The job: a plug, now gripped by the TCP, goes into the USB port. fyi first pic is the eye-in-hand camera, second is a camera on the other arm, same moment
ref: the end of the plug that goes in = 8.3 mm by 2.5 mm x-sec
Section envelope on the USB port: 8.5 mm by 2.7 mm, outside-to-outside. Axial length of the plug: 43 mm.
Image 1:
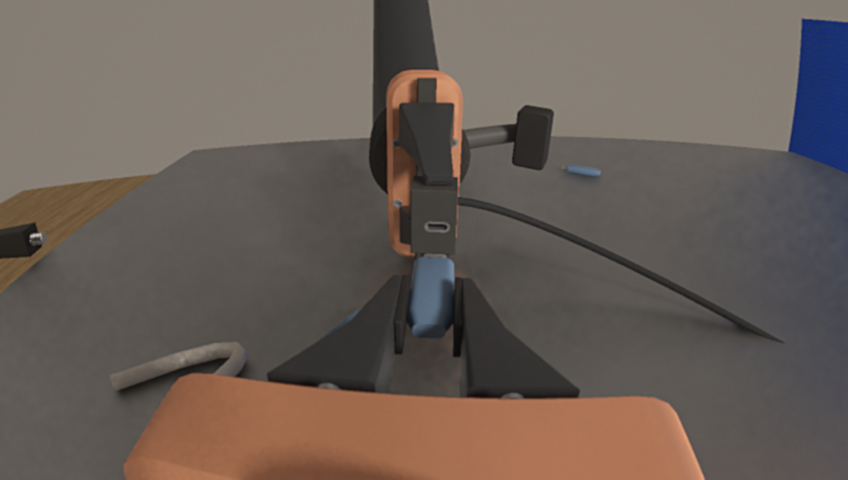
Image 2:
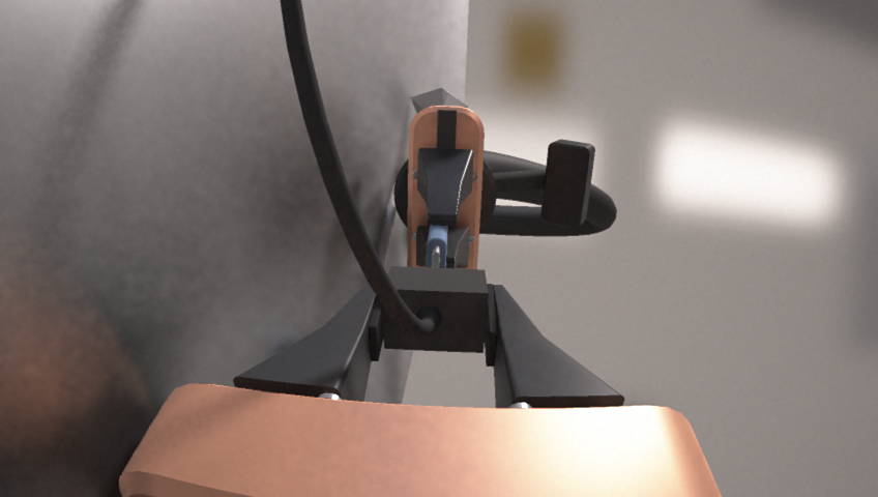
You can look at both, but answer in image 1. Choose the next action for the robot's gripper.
It's lined up and straight, so slide it straight in.
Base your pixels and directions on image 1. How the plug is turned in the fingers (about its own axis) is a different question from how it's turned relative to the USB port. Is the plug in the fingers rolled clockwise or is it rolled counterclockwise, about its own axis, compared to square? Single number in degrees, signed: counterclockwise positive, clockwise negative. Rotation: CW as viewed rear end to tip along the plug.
0
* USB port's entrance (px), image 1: (437, 227)
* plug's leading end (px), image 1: (434, 256)
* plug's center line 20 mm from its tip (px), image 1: (432, 287)
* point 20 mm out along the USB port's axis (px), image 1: (435, 250)
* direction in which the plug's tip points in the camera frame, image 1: [0.06, -0.45, 0.89]
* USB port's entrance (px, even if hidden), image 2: (432, 291)
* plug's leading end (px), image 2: (435, 262)
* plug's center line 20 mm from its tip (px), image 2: (437, 245)
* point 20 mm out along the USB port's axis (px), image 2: (434, 267)
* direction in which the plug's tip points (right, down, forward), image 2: [-0.03, 0.32, -0.95]
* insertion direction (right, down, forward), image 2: [-0.03, 0.32, -0.95]
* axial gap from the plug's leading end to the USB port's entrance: 25.1 mm
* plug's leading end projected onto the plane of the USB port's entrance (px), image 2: (432, 291)
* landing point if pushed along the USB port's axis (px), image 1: (436, 226)
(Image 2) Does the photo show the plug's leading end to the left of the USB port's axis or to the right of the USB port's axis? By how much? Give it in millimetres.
right, 0.1 mm
